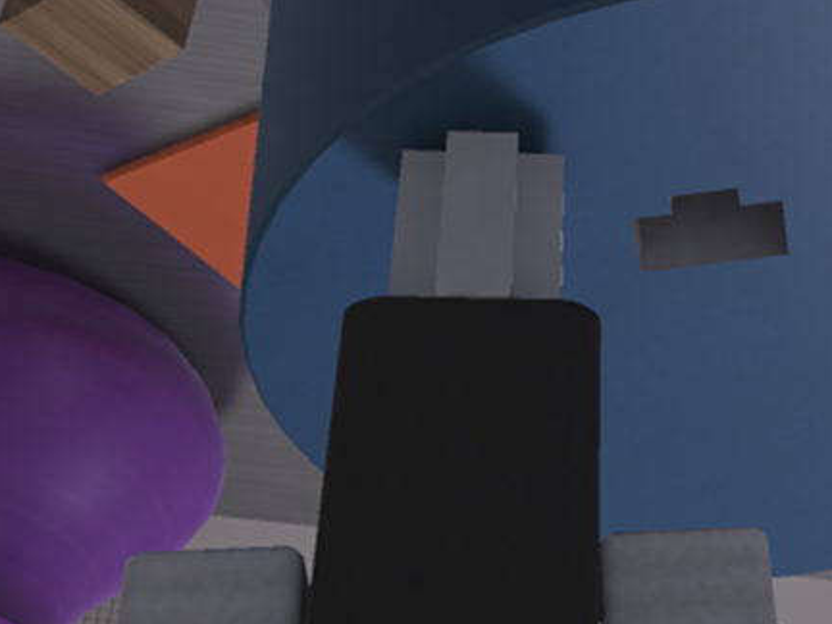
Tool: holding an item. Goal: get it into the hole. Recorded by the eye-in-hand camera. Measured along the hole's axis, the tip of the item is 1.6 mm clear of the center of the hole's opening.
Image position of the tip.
(484, 179)
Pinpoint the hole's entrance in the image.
(710, 237)
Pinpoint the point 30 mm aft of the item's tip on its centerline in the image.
(462, 535)
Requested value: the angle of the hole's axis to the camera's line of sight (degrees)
52 degrees
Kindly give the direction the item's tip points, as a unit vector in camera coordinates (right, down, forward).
[-0.05, -0.77, 0.64]
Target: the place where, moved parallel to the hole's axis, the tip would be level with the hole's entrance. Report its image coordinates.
(484, 163)
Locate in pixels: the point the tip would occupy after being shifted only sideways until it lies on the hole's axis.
(712, 252)
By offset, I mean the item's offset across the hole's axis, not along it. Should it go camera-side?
No.
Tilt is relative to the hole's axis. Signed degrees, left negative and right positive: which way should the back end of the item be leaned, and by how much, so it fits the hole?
+2°
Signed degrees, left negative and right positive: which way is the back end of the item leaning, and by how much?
-2°
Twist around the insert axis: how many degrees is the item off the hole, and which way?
10°, clockwise
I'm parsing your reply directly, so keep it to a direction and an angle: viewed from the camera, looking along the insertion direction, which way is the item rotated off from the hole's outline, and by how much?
clockwise 10°
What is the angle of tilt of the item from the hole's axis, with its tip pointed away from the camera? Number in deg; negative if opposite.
1
